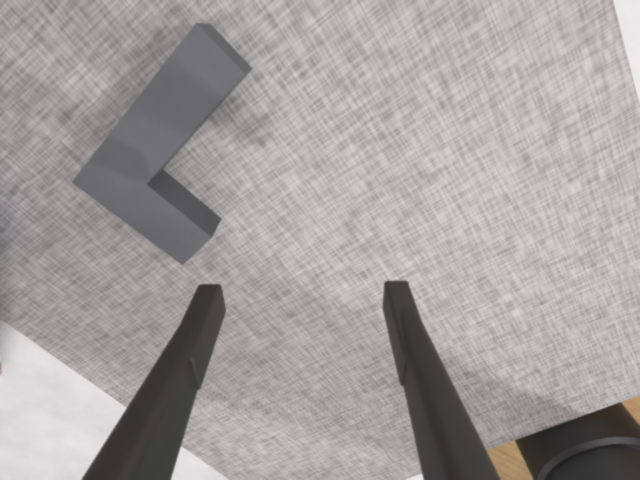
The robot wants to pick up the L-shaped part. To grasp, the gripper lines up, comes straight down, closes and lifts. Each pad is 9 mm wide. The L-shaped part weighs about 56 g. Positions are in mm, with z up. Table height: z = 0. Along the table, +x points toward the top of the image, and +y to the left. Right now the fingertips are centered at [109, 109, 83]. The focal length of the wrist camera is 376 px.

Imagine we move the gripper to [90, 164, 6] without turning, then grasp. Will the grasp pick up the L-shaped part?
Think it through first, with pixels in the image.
Open fingertips: [156, 236] and [253, 234]
Their height above the table: 6 mm
Way in: clear.
The fingers overlap it by 15 mm from their tips.
They meet a corner or a slope.
That's too steep for friction to hold.
Answer: No.
